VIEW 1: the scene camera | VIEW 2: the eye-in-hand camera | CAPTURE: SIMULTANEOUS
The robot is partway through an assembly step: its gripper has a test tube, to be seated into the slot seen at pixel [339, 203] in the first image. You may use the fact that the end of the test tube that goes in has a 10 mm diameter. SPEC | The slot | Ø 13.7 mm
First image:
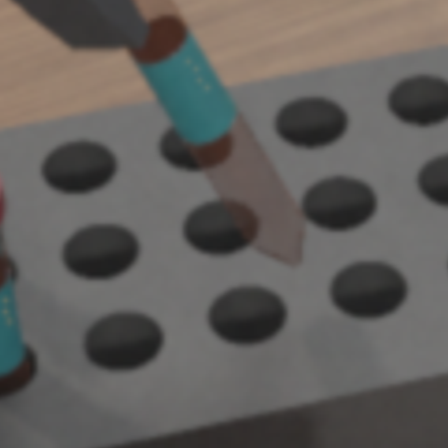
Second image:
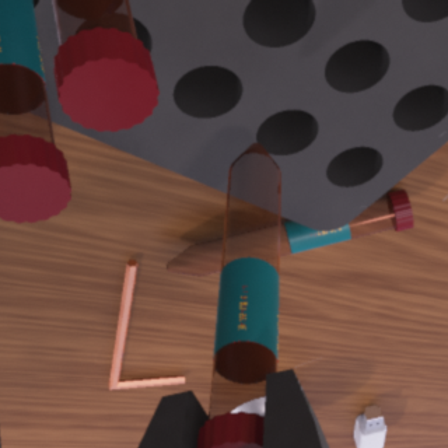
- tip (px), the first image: (295, 260)
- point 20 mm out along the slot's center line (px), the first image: (335, 124)
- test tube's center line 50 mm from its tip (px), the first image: (178, 72)
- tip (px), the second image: (256, 148)
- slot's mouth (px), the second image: (357, 67)
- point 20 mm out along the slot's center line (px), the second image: (384, 141)
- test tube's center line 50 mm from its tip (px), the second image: (247, 327)
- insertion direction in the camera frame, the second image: [-0.27, -0.87, 0.42]
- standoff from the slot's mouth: 11 mm
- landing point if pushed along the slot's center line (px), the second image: (245, 109)
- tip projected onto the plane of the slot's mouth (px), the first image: (298, 301)
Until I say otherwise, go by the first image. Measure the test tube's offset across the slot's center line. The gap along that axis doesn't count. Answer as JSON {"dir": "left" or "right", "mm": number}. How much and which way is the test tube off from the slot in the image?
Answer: {"dir": "left", "mm": 8}
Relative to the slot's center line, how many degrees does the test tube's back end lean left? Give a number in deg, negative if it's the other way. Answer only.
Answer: 19
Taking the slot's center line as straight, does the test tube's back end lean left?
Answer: yes
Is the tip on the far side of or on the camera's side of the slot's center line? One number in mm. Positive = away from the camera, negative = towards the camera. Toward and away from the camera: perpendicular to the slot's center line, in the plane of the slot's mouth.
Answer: -23
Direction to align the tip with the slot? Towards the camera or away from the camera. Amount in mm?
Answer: away, 23 mm
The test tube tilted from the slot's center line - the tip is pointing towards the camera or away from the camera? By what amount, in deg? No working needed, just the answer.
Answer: away, 3°
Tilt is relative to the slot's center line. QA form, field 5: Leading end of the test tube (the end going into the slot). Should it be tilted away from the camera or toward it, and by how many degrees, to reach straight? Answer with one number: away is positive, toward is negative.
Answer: -3°
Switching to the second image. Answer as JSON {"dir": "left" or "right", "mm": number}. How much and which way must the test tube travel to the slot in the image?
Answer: {"dir": "right", "mm": 24}
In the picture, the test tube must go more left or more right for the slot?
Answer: More right
